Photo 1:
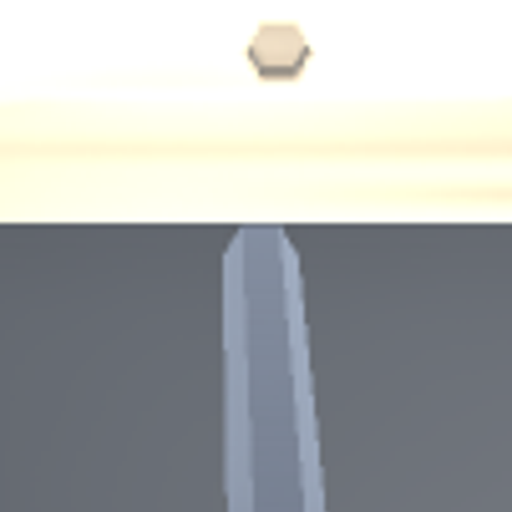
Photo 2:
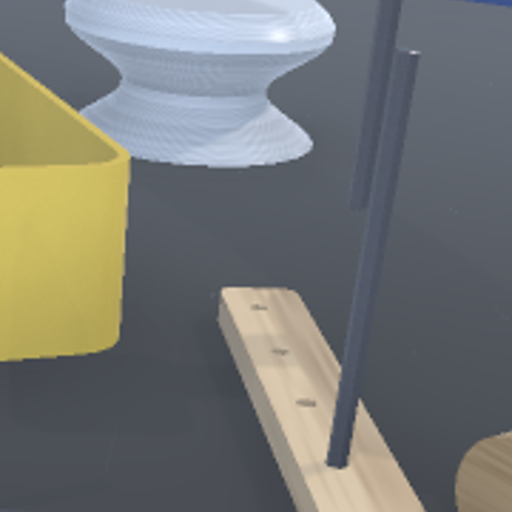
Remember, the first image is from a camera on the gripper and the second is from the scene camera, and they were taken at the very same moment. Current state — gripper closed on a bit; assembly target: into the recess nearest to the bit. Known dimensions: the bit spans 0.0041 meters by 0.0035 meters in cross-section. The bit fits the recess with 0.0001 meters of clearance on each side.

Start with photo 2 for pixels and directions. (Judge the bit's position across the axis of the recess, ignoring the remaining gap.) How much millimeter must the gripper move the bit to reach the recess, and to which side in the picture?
3.9 mm to the left

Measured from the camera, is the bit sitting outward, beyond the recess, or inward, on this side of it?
Inward
